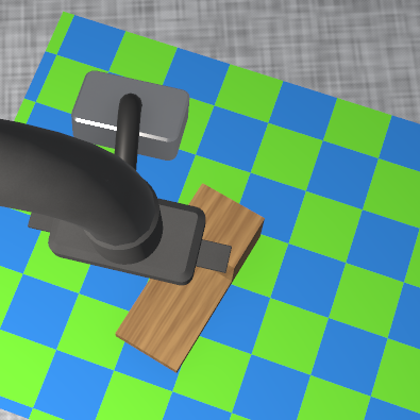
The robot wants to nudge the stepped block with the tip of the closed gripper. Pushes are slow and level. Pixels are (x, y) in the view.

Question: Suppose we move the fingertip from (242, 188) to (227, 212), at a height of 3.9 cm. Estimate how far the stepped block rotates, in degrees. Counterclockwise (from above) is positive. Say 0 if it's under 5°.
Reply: 0
